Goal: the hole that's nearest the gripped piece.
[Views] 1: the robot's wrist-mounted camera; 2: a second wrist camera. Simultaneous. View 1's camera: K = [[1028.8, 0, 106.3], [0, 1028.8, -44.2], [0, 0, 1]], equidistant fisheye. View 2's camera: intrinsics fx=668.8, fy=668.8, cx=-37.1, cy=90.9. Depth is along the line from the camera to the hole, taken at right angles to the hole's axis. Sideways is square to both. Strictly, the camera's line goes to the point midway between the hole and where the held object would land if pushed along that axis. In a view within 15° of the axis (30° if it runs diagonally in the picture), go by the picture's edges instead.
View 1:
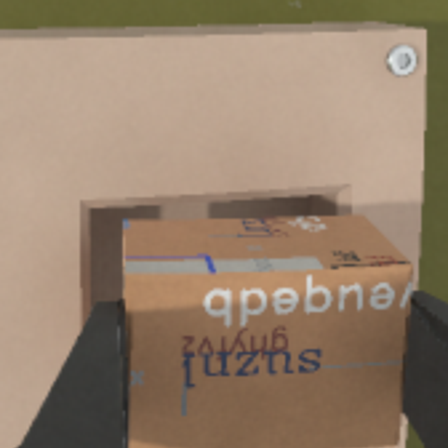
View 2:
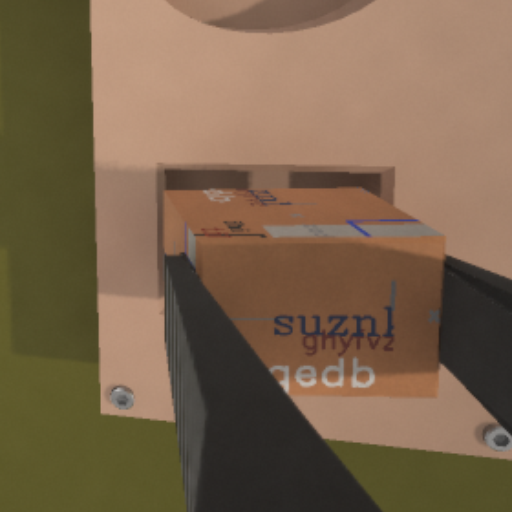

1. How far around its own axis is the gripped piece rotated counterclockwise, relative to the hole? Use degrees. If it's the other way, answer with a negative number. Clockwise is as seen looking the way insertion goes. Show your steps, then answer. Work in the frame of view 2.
Across its leading end, its midline runs from (167, 253) to (353, 252)
Matched to the hole, that would run from (167, 253) to (353, 251)
So it's rolled about 0°
Answer: 0
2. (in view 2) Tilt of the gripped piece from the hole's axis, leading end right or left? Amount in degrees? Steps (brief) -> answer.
Leading end at (258, 252)
30 mm back along its center line: (313, 314)
If it were straight, that would be at (284, 313)
The difference has a component of 25.7 px right
At about 5.81 px/mm, that's 25.7 / 5.81 = 4.4 mm
Its back end leans asin(4.4 / 30) = 8° that way, so its leading end points left
Answer: left, 8 degrees
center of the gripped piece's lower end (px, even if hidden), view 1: (241, 299)
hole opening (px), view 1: (219, 294)
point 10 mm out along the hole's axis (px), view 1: (234, 313)
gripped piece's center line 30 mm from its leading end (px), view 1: (267, 363)
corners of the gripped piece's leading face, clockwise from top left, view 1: (127, 223), (357, 218), (349, 367), (126, 374)
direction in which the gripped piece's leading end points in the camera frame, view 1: [0.00, 0.00, 1.00]
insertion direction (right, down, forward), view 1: [-0.16, 0.00, 0.99]
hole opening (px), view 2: (269, 244)
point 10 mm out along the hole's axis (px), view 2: (277, 261)
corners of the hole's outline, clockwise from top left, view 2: (165, 171), (384, 175), (379, 322), (166, 307)
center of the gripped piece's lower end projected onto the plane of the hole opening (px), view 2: (256, 245)
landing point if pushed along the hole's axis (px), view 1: (235, 291)
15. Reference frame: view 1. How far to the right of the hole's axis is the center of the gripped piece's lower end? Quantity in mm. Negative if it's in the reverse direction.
2.9
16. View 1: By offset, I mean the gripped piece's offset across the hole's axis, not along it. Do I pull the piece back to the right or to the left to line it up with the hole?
left
